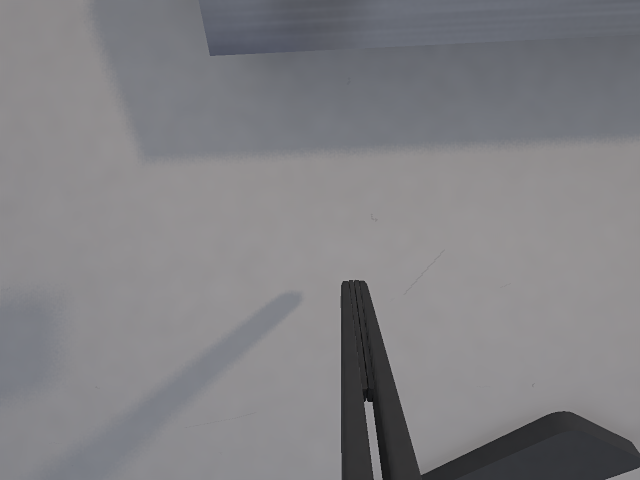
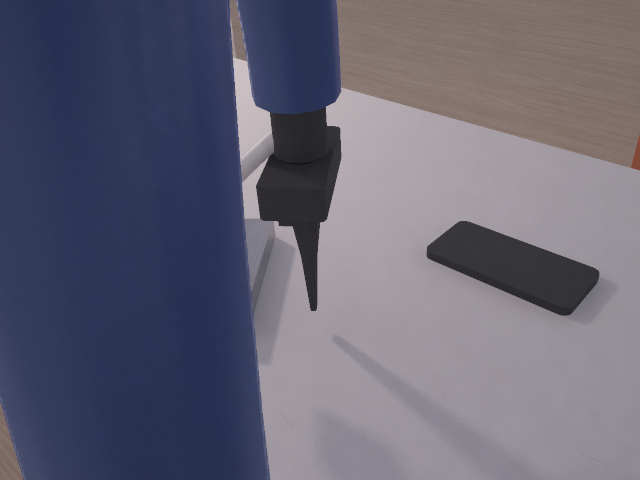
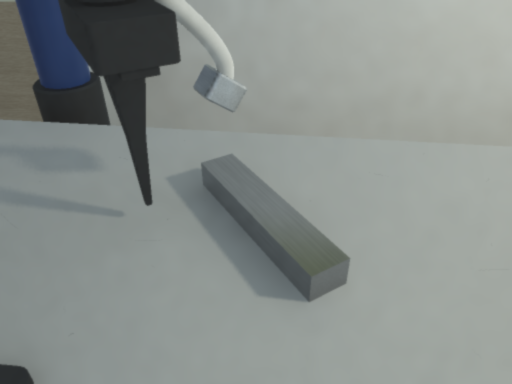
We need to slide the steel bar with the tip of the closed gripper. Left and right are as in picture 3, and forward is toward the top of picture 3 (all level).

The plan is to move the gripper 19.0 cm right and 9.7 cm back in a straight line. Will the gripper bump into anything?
Yes
